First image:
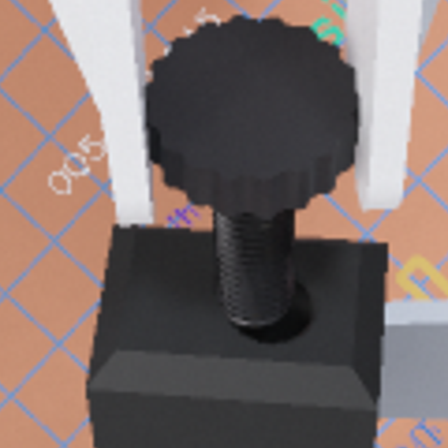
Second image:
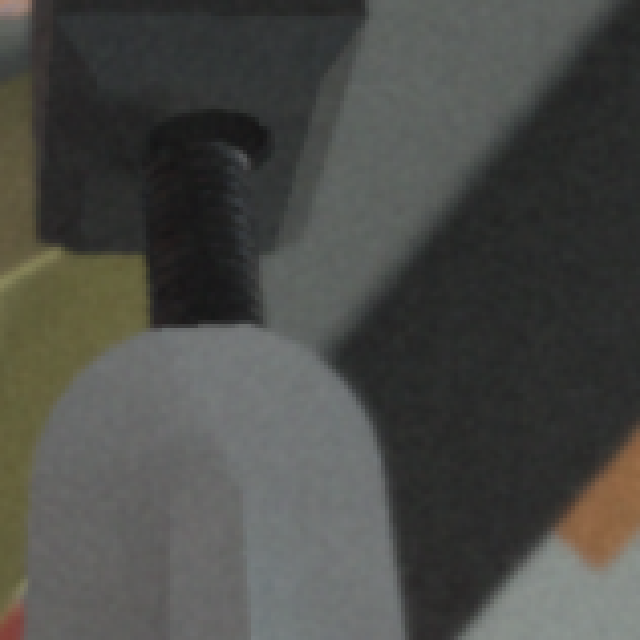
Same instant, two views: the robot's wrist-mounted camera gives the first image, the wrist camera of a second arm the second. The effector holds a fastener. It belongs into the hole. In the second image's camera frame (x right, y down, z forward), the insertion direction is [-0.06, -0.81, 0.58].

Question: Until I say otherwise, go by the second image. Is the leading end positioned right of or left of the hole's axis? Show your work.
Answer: Leading end at (193, 165), hole at (207, 148)
Gap along the axis ≈ 0.1 mm
Pushed straight in, it lands at (193, 163)
Its miss has a component of 14.4 px left
Scale that way ≈ 18.97 px/mm
Offset = 14.4 / 18.97 = 0.8 mm
Answer: left
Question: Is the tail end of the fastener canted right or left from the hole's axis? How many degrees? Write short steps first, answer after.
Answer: Leading end at (193, 165)
10 mm back along its center line: (208, 334)
If it were straight, that would be at (208, 334)
The difference has a component of 0.0 px right
At about 20.02 px/mm, that's 0.0 / 20.02 = 0.0 mm
Its tail end leans asin(0.0 / 10) = 0° that way
Answer: 0 degrees
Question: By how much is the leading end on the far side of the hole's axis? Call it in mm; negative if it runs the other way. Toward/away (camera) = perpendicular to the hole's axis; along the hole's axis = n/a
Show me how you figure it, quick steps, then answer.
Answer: The second image: leading end at (193, 165), hole at (207, 148)
The first image: leading end at (254, 296), hole at (271, 304)
Let g be the gap along the axis, d the offset away from the second image's camera, and s the offset to the right in the second image
s ≈ -0.8 mm
In the second image it looks 0.8 mm out along the axis: 0.84 g + 0.54 d = 0.8
In the first image it looks -1.4 mm across the axis (right is positive): -1.0 d + 0.07 s = -1.4
Solving: g = 0.1 mm, d = 1.3 mm
Answer: 1.3
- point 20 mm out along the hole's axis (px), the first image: (273, 133)
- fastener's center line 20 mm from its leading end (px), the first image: (252, 123)
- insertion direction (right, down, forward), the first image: [-0.02, 0.56, 0.83]
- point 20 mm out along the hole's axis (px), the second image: (238, 510)
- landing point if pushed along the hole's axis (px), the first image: (254, 297)
